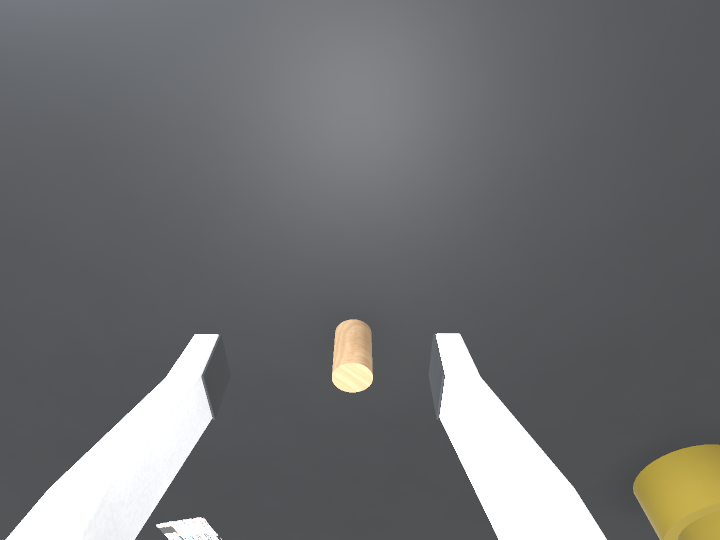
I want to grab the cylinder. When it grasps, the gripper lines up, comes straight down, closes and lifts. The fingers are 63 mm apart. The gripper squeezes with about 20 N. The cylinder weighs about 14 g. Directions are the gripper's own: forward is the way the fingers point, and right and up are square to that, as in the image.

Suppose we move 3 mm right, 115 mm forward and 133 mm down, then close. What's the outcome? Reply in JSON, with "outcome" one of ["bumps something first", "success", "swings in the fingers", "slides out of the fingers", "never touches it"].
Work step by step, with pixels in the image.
Open fingertips: (306, 383) and (396, 383)
Their height above the table: 26 mm
Way in: clear.
Between the pads: nothing. They close 2 mm to the side of it.
Answer: {"outcome": "never touches it"}
